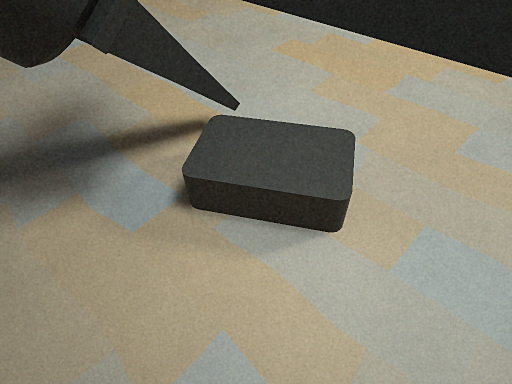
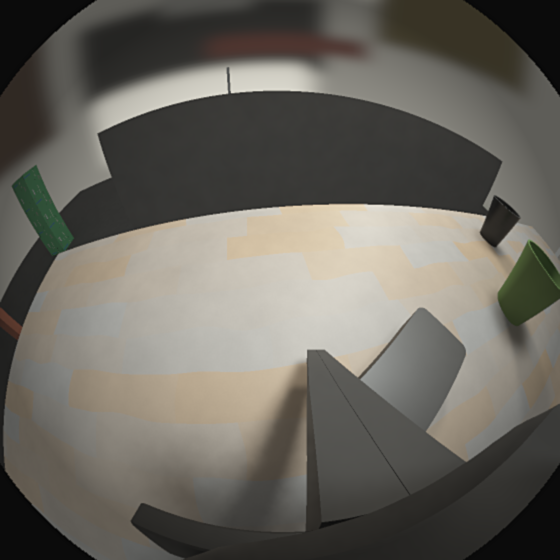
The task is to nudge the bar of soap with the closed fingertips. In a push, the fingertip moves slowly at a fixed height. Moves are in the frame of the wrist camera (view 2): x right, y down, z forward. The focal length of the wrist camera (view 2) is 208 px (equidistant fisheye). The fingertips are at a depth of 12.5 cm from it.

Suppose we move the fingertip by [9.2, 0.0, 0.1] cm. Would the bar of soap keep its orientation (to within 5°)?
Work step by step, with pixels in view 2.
The push goes from [315, 353] to [429, 340].
In view 2, it goes mostly right.
The center of mass is at [412, 373].
The push's line passes above the center of mass.
Pushing right, above the center of mass, turns it clockwise.
Answer: No

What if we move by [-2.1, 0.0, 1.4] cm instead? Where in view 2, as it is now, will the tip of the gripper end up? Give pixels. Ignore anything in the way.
[282, 346]

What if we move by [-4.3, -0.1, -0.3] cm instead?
[245, 353]

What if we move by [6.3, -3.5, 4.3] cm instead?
[377, 292]

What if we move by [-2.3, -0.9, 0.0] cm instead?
[278, 340]

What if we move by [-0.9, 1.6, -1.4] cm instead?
[302, 385]

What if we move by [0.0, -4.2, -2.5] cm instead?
[325, 289]
